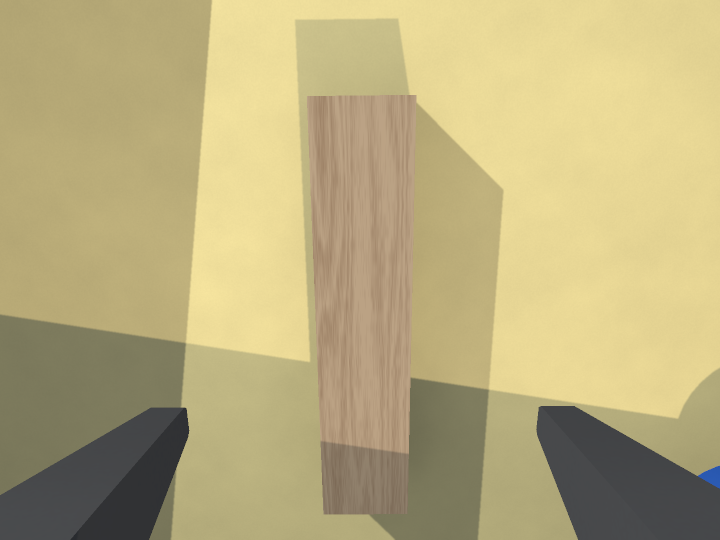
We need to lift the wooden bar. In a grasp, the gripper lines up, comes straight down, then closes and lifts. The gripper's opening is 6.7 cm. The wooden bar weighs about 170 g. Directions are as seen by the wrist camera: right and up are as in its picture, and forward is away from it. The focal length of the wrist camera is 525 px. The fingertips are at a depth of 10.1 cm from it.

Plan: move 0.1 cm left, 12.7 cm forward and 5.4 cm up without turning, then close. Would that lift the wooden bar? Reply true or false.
true
